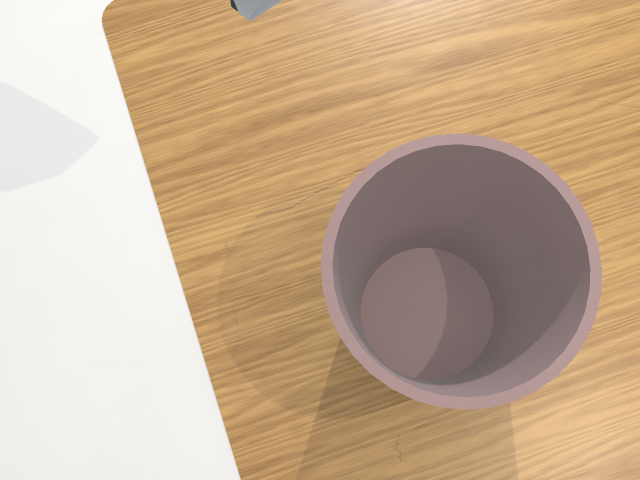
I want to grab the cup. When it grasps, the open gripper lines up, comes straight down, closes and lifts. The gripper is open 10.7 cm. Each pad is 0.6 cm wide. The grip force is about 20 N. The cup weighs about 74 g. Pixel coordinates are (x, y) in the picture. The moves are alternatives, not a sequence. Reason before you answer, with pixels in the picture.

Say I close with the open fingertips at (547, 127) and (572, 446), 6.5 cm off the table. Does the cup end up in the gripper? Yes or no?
Way in: clear.
The fingers overlap it by 2.9 cm from their tips.
They meet a corner or a slope.
That's too steep for friction to hold.
Answer: No

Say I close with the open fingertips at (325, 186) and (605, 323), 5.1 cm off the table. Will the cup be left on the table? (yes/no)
Way in: clear.
The fingers overlap it by 4.2 cm from their tips.
Width at the pads: 7.6 cm
Once gripped, the pads press on it about 15° from head-on.
Weight: about 74 g
Center of mass: (440, 295), 1.5 cm horizontally from the middle of where it's gripped
The pads can hold that.
Answer: no

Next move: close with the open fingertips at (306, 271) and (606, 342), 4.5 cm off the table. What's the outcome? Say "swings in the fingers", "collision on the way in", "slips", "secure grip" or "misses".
Way in: clear.
The fingers overlap it by 4.9 cm from their tips.
Width at the pads: 7.9 cm
Once gripped, the pads press on it head-on.
Weight: about 74 g
Center of mass: (440, 295), 0.3 cm horizontally from the middle of where it's gripped
The pads can hold that.
Answer: secure grip
